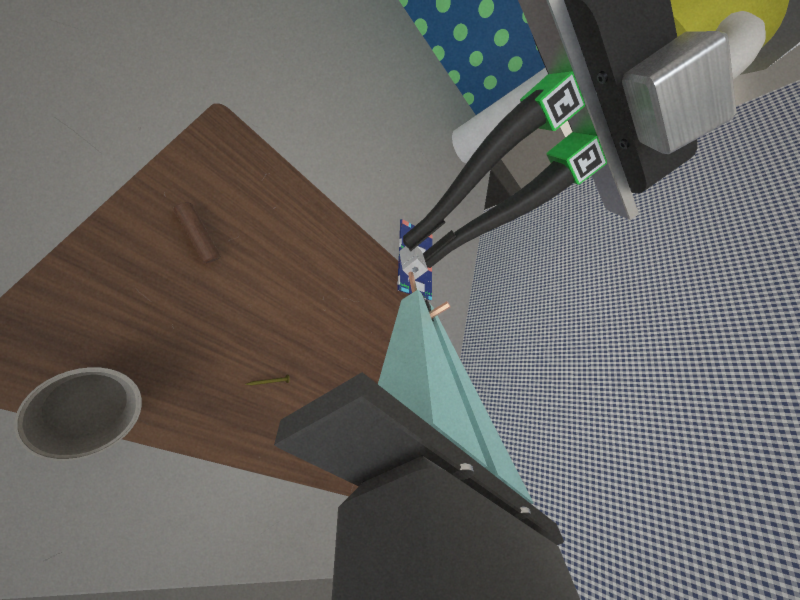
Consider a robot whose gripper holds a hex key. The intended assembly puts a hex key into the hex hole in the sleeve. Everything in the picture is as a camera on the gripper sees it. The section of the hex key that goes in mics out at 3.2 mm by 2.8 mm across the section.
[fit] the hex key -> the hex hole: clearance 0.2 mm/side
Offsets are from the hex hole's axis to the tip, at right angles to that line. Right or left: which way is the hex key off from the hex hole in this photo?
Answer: It's off to the left.

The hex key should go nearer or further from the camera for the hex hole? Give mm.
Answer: Nearer, 1.5 mm.
